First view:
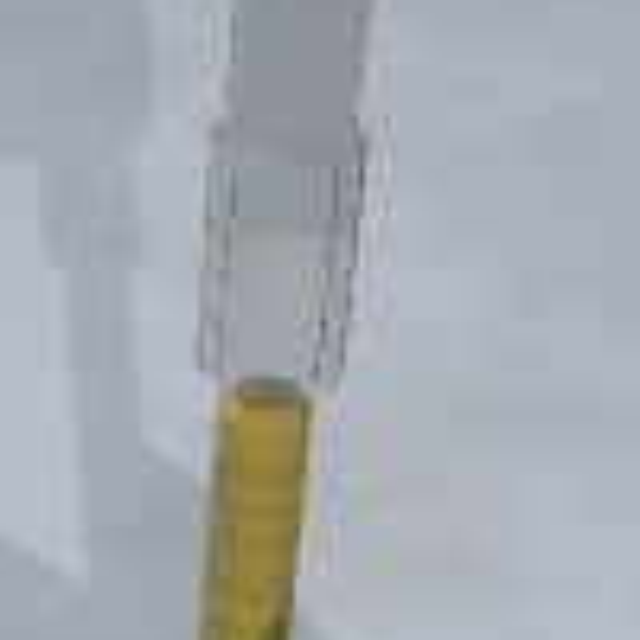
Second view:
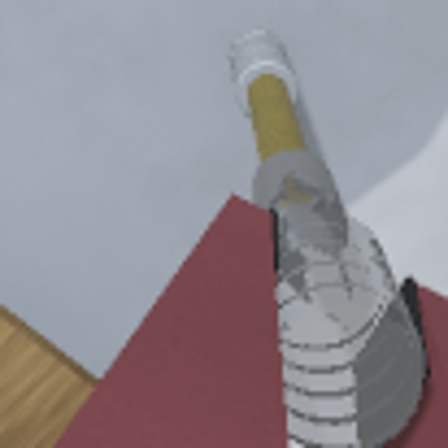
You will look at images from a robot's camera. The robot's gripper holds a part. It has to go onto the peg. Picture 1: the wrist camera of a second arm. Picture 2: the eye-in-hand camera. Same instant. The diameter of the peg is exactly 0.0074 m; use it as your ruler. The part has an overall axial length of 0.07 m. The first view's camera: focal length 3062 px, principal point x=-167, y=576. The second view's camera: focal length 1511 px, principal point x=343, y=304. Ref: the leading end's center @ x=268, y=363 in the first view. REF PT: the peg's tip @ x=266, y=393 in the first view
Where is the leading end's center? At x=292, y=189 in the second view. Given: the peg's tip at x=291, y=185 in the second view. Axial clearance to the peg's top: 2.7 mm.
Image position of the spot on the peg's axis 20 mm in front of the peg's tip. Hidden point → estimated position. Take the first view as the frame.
x=287, y=165

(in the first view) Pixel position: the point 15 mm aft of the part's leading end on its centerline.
x=284, y=192

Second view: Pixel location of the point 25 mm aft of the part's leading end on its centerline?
x=306, y=242

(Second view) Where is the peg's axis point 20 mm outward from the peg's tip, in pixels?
x=301, y=225

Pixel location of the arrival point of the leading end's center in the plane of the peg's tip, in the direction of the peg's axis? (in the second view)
x=291, y=184

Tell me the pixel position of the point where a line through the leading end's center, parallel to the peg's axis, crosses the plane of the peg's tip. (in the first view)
x=266, y=392
